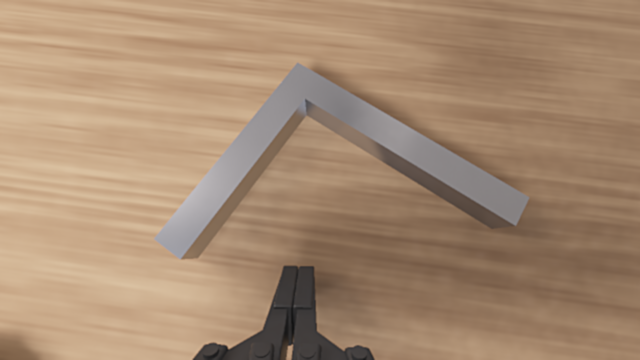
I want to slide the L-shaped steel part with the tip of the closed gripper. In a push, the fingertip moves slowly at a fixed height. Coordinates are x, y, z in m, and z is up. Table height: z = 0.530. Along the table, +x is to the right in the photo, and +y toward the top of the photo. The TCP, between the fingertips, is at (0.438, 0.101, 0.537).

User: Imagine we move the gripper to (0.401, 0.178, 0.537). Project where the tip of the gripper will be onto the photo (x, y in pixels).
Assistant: (233, 132)

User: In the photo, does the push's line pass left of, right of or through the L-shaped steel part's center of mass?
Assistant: Left of it

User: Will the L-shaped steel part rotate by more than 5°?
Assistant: Yes.
